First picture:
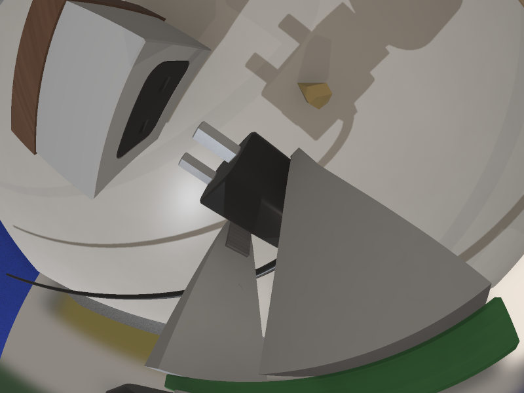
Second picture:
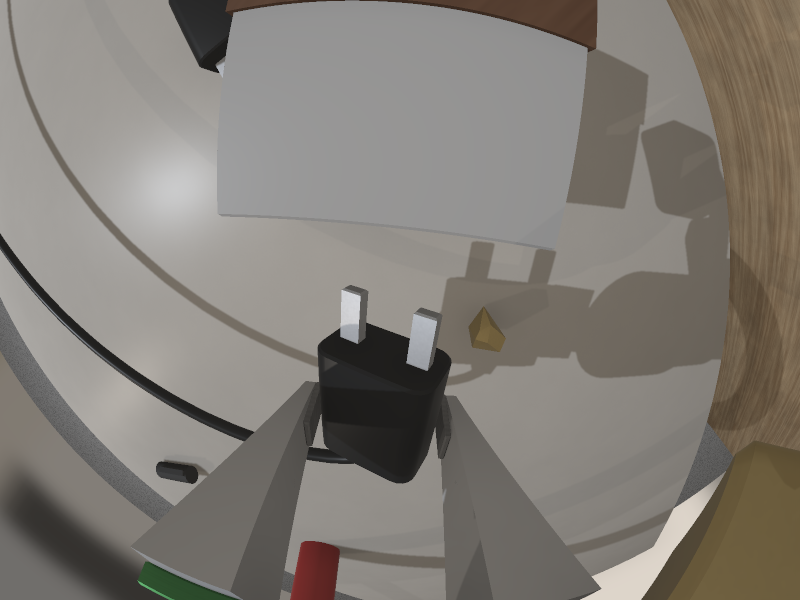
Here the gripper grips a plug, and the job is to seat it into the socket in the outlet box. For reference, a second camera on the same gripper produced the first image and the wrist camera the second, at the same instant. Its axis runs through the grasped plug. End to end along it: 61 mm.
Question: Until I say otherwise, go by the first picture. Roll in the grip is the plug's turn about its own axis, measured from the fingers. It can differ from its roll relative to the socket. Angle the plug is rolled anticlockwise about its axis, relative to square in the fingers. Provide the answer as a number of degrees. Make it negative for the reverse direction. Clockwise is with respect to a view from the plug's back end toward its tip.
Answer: 26
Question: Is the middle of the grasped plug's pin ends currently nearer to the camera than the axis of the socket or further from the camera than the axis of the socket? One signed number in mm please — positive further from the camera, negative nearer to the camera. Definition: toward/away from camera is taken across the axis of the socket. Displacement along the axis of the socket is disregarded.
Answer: -9
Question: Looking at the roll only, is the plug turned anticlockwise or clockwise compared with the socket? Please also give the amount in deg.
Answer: Anticlockwise, 26°
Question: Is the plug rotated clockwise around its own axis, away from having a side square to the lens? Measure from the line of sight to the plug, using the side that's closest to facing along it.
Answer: Yes
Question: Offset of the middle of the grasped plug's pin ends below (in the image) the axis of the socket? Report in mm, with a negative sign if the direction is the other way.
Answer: 5
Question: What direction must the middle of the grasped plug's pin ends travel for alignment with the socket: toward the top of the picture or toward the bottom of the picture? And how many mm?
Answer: Up, 5 mm
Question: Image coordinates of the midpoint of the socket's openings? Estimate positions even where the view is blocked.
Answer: (152,107)
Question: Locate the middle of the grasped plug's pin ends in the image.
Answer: (188,145)
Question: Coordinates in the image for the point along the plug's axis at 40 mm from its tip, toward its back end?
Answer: (269,200)
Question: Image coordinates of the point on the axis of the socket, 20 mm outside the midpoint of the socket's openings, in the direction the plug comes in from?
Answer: (188,131)
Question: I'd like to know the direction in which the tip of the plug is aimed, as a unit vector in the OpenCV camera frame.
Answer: [-0.77, -0.53, -0.36]
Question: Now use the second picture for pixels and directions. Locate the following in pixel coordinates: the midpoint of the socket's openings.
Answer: (400,203)
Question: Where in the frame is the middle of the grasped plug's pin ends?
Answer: (389,300)
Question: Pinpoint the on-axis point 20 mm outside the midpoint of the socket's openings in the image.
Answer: (392,273)
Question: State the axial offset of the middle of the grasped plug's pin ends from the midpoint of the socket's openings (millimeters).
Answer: 24 mm
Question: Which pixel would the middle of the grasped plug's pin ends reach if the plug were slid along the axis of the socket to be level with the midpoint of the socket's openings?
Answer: (399,209)
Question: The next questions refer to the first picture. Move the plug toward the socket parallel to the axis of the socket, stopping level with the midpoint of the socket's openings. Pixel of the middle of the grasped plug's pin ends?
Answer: (140,112)
